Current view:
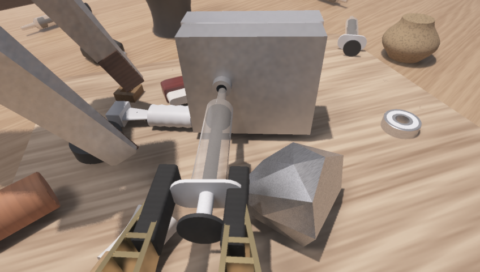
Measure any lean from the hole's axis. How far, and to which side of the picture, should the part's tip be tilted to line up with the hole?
2° to the right
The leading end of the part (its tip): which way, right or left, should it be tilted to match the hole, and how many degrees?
Right, 2°
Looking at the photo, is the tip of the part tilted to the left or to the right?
To the left.
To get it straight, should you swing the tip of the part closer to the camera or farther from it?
closer
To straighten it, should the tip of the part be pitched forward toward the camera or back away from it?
The tip should be pitched forward toward the camera.
